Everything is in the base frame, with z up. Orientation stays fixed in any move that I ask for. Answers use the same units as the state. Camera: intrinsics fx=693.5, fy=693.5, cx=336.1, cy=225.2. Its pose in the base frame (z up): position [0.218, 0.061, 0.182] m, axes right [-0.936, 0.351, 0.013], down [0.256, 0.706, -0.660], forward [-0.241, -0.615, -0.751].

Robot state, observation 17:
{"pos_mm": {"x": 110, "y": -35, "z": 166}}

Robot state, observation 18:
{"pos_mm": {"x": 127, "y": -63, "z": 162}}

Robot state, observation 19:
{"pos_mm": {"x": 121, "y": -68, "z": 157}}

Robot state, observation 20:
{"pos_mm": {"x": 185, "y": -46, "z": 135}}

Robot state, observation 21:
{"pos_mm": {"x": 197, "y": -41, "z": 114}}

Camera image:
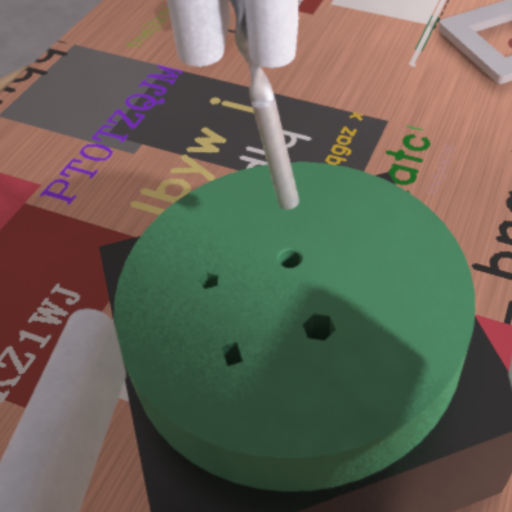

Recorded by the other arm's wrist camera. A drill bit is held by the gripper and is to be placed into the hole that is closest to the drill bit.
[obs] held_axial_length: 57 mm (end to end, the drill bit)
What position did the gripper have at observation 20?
{"x": 185, "y": -46, "z": 135}
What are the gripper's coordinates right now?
{"x": 197, "y": -41, "z": 114}
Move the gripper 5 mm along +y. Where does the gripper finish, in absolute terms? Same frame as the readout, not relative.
{"x": 197, "y": -36, "z": 114}
